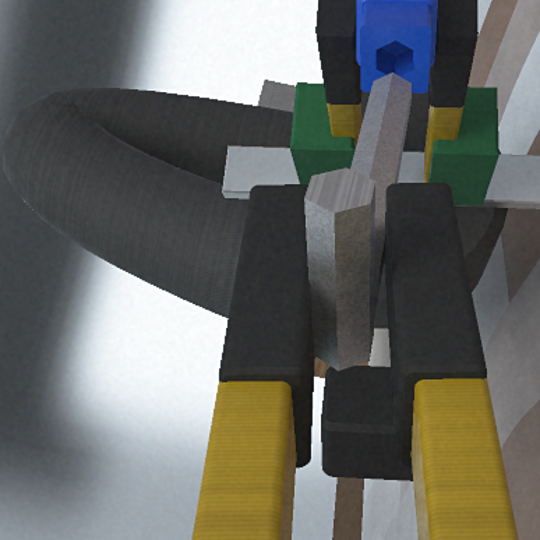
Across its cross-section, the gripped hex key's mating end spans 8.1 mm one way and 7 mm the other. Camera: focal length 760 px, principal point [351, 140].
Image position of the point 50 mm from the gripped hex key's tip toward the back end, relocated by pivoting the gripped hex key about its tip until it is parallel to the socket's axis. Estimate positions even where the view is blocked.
[383, 288]

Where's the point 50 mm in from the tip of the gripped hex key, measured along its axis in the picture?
[351, 281]

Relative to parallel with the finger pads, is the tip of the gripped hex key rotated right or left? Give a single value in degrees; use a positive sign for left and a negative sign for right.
-9

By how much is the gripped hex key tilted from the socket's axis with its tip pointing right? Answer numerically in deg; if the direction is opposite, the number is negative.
5

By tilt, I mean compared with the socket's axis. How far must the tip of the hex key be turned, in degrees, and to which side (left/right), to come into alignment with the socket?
5 degrees, left

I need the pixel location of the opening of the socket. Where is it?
[395, 60]

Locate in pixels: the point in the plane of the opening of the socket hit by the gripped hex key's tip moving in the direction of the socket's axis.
[393, 69]

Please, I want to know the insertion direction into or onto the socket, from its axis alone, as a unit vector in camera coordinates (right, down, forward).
[0.07, -0.56, 0.82]

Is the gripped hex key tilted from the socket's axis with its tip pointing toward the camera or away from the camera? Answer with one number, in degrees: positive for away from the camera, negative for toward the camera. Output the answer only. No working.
1

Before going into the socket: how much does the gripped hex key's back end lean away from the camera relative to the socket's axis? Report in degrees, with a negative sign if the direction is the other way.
-1

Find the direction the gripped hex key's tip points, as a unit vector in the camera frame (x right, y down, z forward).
[0.15, -0.54, 0.83]

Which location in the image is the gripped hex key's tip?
[392, 90]

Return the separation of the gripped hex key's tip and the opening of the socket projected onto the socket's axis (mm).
8.0 mm

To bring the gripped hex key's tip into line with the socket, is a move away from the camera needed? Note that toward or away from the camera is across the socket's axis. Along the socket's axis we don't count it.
No

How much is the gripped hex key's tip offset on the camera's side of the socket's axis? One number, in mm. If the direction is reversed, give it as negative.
-2.0
